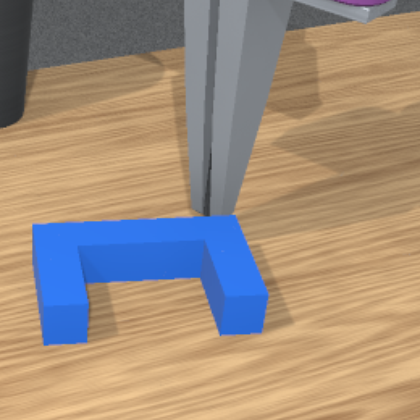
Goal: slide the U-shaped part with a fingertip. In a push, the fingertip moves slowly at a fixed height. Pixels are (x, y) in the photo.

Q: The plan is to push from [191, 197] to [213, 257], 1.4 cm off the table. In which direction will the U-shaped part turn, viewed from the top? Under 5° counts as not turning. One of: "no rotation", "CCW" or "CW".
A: CW
